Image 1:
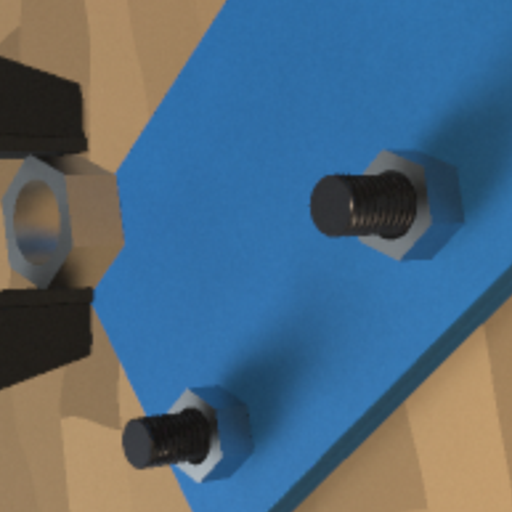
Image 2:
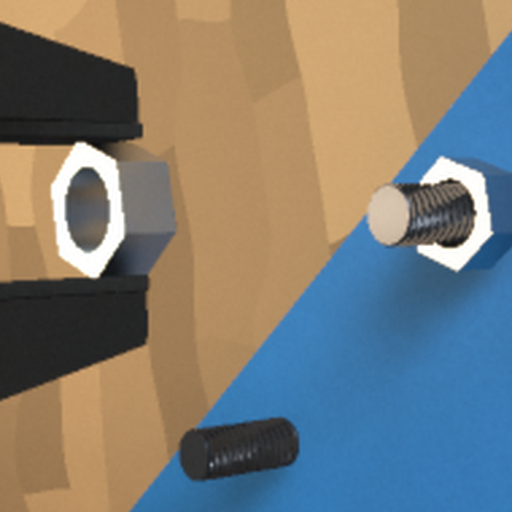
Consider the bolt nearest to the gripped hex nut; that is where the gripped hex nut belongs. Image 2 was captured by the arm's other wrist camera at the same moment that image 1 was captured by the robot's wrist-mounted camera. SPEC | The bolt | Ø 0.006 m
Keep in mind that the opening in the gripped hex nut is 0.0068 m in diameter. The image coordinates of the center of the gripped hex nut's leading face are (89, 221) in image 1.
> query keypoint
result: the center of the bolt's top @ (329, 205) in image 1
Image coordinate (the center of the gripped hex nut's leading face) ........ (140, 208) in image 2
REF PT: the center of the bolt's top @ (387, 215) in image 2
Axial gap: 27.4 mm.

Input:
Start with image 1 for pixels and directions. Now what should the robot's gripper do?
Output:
Shift the gripped hex nut 1.0 mm up in the image. Then push it straight on.
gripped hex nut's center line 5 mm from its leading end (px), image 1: (37, 222)
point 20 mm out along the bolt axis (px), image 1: (160, 207)
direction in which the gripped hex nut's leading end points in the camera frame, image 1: [0.79, -0.04, 0.61]
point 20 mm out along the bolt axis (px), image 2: (216, 219)
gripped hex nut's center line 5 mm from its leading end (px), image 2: (87, 209)
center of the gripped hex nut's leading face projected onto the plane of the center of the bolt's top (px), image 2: (386, 204)
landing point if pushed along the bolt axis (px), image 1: (331, 216)
